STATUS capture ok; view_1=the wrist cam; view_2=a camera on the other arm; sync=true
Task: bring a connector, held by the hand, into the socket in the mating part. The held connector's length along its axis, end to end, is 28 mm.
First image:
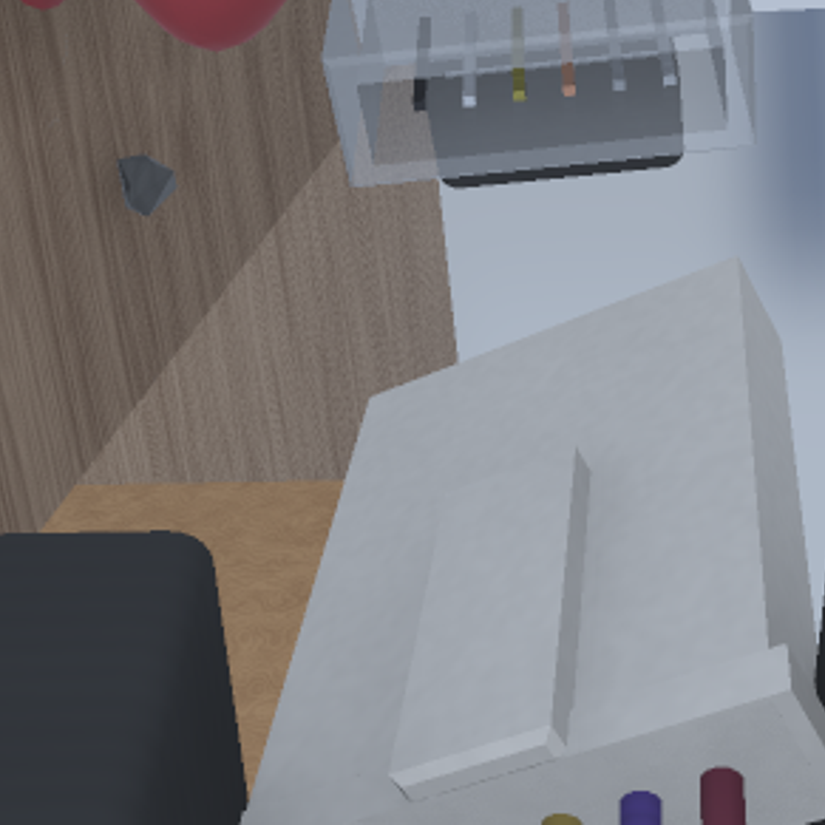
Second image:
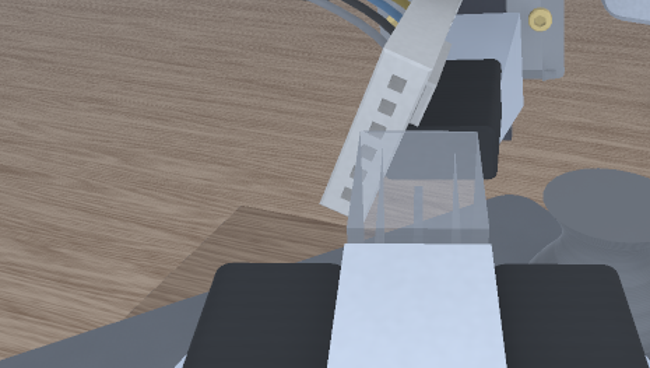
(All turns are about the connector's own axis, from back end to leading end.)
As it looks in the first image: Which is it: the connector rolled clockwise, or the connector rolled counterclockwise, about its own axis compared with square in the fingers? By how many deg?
Counterclockwise, 27°
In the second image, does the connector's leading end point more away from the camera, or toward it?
Toward
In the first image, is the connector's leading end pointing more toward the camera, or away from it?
Away
